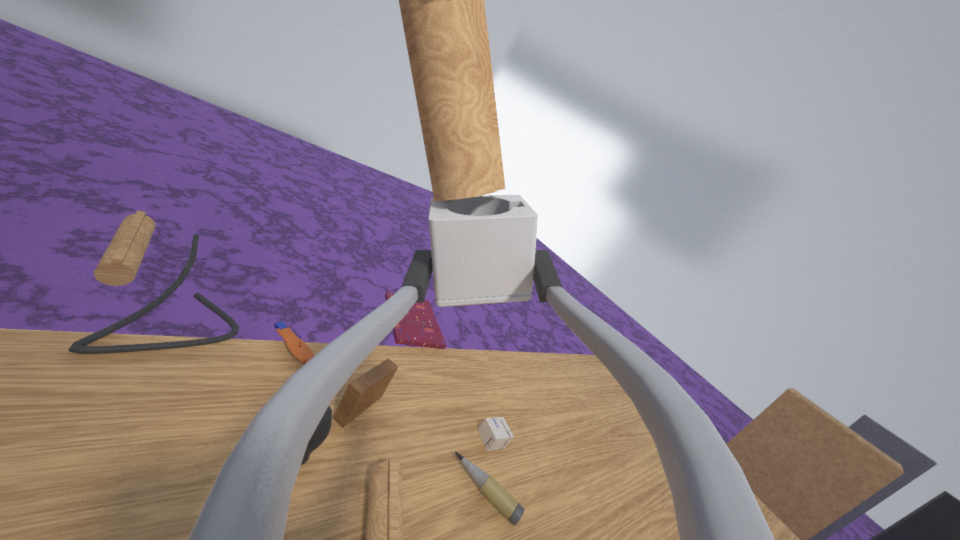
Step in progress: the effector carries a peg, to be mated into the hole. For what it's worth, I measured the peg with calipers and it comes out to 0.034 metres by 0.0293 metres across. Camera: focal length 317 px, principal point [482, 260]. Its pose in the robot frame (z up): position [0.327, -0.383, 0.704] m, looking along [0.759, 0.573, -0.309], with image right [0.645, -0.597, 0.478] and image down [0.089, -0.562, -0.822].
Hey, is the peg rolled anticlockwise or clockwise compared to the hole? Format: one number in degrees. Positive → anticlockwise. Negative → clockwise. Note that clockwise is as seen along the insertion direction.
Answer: 18
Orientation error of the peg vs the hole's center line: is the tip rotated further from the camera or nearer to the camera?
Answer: Nearer
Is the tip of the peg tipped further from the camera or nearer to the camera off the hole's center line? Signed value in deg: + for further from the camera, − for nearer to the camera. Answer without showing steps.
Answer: -10
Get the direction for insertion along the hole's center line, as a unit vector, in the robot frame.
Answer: [0.41, -0.26, -0.87]
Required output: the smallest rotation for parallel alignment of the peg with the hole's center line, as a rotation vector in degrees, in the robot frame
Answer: [11, 0, 5]
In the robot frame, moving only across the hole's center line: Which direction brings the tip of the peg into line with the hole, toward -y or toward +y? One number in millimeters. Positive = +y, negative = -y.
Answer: -7
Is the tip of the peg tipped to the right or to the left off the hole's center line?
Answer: Right
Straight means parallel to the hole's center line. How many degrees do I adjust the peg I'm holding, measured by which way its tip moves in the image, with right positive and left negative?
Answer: -7°
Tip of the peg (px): [465, 195]
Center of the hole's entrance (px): [480, 205]
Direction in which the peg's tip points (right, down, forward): [0.14, 0.95, 0.27]
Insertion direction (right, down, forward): [0.00, 0.90, 0.44]
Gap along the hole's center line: 3 mm
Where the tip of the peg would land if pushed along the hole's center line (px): [465, 202]
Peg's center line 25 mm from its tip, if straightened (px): [463, 138]
